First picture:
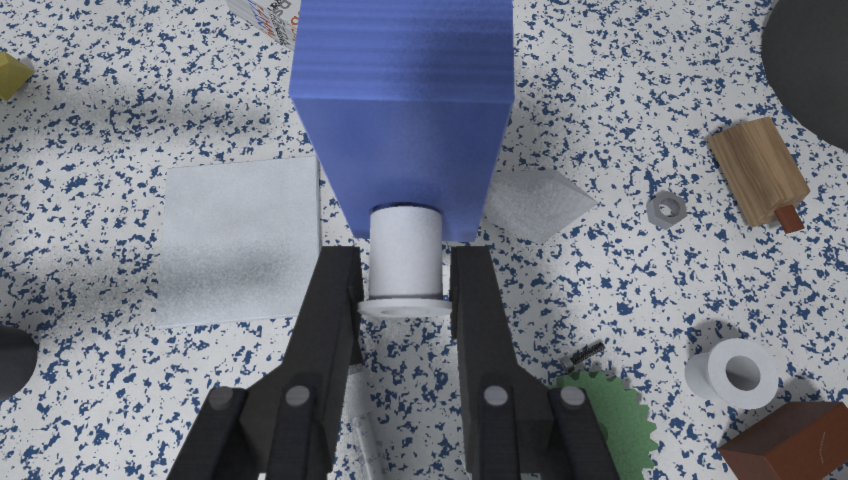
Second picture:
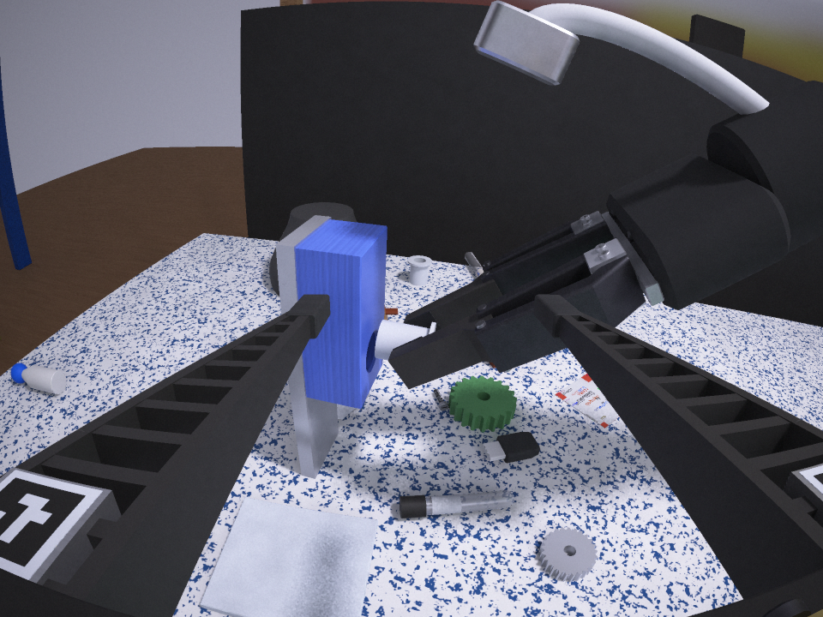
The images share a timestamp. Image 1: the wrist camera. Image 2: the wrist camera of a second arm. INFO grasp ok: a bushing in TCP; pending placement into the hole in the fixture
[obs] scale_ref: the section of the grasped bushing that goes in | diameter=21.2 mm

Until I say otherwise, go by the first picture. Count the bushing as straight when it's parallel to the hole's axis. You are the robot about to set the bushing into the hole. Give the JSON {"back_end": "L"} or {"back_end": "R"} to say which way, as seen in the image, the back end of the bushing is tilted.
{"back_end": "R"}
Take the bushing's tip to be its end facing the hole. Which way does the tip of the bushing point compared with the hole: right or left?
Left
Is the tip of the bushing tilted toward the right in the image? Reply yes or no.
no
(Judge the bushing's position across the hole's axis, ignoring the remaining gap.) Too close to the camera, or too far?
Too close.
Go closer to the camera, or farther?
Farther.
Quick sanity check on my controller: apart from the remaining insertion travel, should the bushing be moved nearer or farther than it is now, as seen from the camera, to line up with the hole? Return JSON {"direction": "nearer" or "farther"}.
{"direction": "farther"}
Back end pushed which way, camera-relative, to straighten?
Toward the camera.
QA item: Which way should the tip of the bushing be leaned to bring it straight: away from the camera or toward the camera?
The tip should be leaned 3° away from the camera.
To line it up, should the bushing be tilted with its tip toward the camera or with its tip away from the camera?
Tilt it 3° with its tip away from the camera.
